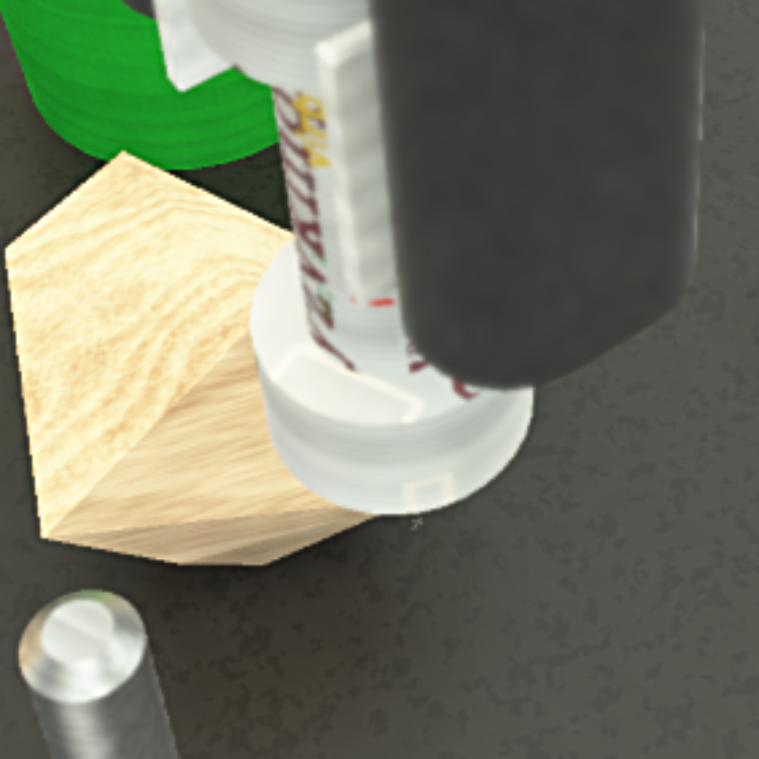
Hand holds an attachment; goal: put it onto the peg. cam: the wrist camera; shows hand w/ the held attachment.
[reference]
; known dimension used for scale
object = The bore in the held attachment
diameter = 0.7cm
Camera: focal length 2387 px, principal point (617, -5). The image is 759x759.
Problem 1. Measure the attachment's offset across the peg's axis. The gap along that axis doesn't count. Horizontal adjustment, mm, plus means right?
-18.9 mm
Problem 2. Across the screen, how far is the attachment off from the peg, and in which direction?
18.9 mm to the right
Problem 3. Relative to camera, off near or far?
Far
